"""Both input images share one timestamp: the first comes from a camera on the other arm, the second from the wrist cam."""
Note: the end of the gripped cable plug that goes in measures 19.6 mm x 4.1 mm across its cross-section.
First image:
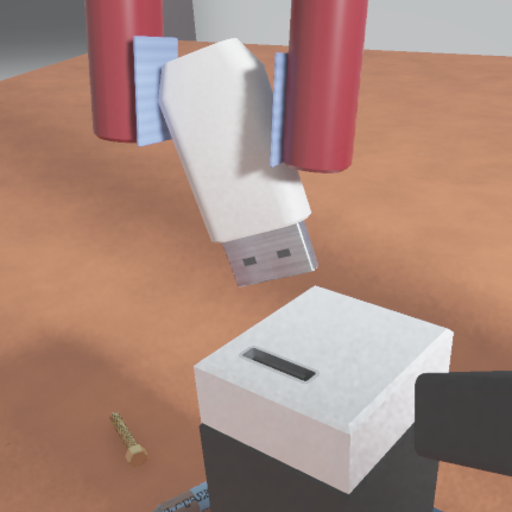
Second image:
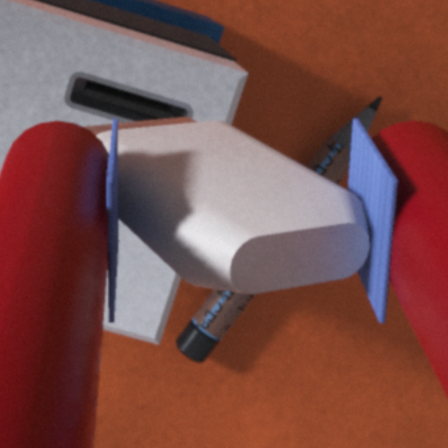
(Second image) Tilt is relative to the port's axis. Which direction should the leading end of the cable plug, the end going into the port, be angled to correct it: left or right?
right
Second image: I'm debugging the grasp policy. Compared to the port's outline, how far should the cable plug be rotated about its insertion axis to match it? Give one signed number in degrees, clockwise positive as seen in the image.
17°
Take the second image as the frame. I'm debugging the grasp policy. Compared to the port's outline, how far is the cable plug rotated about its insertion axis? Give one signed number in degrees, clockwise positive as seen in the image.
-17°
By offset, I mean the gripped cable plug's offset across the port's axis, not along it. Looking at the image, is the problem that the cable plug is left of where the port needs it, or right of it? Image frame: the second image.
It's left of it.
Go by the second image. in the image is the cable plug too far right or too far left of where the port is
too far left
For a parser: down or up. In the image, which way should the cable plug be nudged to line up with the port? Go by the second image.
up
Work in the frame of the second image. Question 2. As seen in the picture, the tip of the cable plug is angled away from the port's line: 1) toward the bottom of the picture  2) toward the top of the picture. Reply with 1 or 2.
2
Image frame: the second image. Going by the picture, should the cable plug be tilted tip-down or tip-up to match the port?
tip-down
